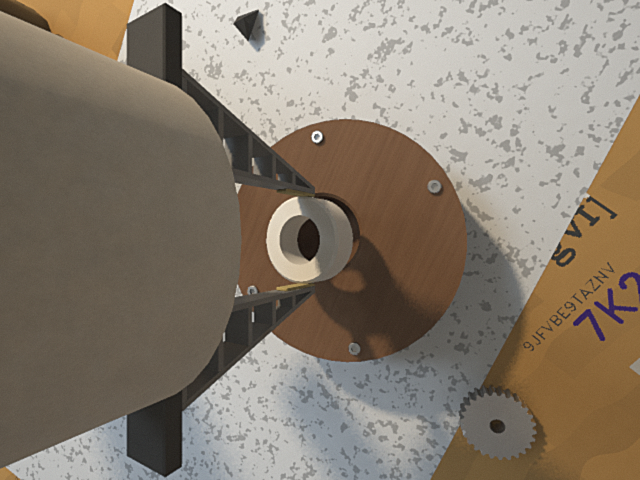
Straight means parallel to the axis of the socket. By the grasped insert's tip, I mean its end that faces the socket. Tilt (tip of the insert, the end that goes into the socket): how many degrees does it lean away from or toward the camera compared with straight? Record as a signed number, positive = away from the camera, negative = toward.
-14.0°
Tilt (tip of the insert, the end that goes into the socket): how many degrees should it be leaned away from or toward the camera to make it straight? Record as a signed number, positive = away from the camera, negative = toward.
14.0°
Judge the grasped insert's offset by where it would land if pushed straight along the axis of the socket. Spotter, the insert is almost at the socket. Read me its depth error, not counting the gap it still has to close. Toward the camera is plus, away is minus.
+1.2 mm
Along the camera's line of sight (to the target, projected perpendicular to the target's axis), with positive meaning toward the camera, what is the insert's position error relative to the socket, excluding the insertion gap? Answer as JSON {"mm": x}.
{"mm": 1.2}
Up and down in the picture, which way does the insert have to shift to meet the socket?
Up
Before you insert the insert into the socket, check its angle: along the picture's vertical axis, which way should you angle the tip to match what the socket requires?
Up
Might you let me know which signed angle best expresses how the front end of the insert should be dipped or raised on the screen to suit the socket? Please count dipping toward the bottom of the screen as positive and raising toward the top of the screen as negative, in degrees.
-6.2°
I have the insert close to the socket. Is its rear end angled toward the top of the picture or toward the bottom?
Top
